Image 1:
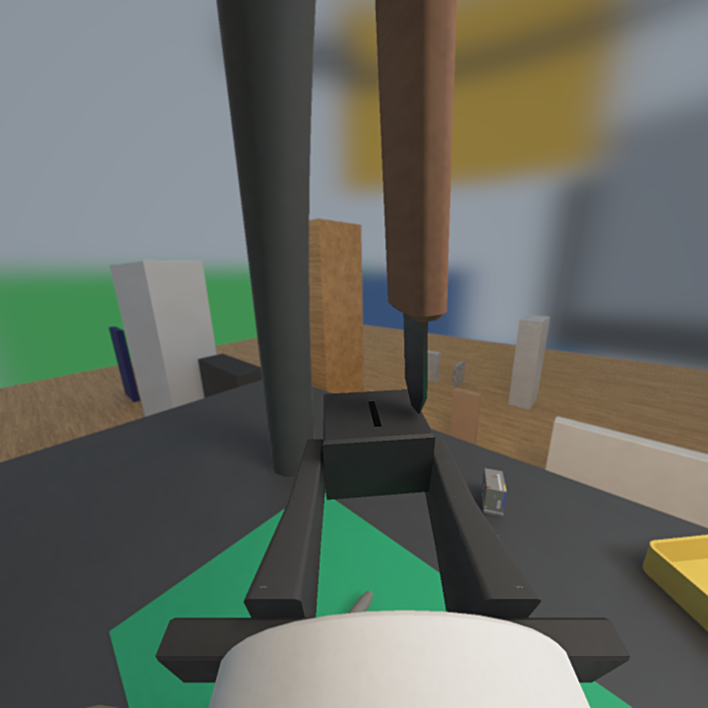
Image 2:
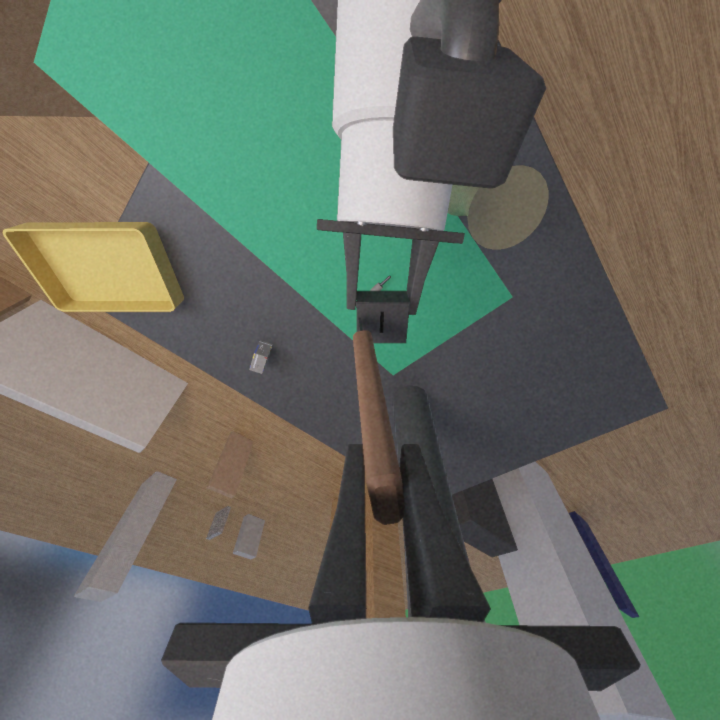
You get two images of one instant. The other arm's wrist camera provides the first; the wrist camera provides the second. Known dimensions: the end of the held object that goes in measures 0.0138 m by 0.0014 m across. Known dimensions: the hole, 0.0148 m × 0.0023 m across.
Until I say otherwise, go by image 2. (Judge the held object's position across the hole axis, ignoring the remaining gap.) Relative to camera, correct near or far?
Far

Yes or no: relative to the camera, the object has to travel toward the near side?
No

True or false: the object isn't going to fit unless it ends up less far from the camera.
False

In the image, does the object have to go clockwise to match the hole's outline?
Yes.

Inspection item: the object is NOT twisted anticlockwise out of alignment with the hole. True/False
False

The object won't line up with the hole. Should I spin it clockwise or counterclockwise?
Spin it 8° clockwise.

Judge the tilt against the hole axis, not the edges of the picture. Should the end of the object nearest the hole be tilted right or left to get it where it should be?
right

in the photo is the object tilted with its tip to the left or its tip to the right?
left

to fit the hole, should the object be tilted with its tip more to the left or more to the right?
right

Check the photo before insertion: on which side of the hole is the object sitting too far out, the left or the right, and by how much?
The left, 13.2 mm

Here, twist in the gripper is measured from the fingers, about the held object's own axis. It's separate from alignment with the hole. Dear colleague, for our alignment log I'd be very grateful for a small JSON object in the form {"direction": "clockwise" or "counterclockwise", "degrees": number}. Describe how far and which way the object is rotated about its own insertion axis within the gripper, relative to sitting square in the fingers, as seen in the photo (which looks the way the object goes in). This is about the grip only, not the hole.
{"direction": "counterclockwise", "degrees": 8}

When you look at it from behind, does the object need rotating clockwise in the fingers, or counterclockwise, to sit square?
clockwise
